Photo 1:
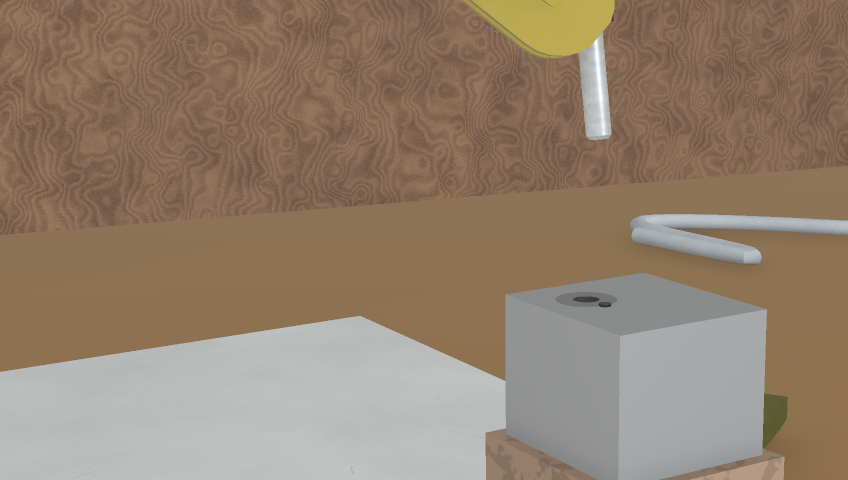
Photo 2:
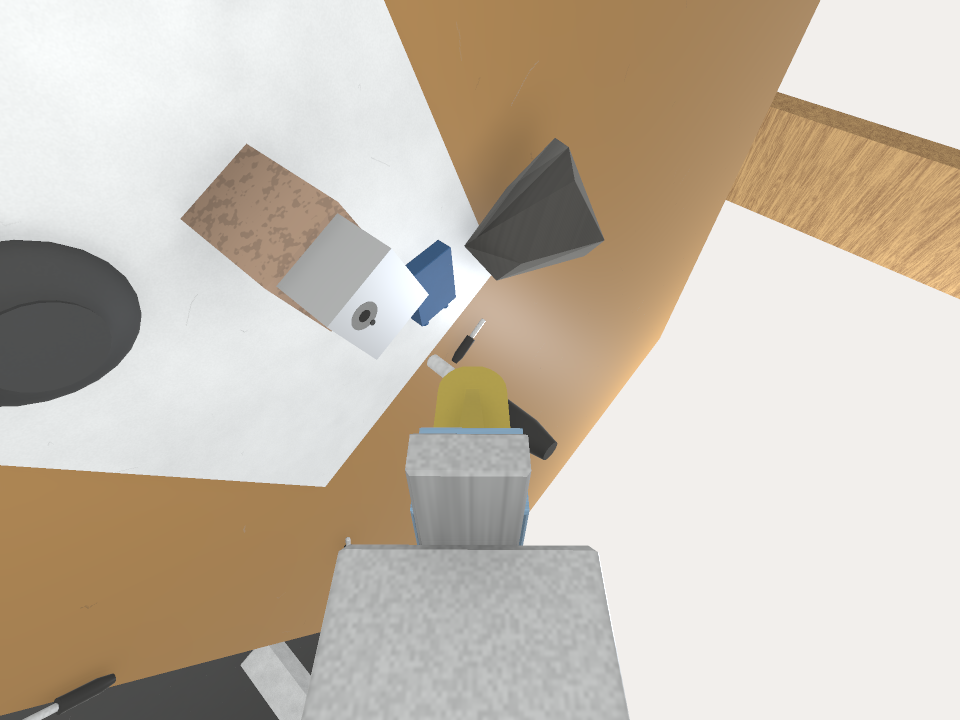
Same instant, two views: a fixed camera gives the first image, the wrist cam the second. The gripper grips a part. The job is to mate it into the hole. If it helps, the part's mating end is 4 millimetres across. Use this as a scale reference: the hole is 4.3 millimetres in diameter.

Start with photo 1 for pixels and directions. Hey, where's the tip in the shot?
[599, 139]
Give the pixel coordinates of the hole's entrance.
[586, 299]
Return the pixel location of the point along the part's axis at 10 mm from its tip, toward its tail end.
[593, 75]
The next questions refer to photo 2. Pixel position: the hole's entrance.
[364, 315]
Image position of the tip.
[431, 359]
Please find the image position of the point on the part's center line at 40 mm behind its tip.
[542, 445]
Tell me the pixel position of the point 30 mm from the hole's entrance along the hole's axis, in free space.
[437, 371]
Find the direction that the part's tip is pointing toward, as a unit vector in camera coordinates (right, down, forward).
[-0.71, -0.50, 0.50]
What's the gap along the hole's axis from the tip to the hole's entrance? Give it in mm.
25.8 mm
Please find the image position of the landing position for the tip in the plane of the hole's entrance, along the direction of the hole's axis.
[369, 313]
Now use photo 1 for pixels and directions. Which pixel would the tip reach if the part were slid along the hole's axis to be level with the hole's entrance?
[597, 299]
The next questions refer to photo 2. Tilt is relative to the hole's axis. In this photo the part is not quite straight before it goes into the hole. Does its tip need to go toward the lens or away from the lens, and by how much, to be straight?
Toward the lens, 8°
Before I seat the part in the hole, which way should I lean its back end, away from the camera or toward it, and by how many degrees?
Away from the camera, by 8 degrees.
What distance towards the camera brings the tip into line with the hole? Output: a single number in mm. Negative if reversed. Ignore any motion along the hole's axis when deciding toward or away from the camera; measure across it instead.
1.1
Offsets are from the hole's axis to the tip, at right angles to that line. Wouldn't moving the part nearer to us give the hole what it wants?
Yes
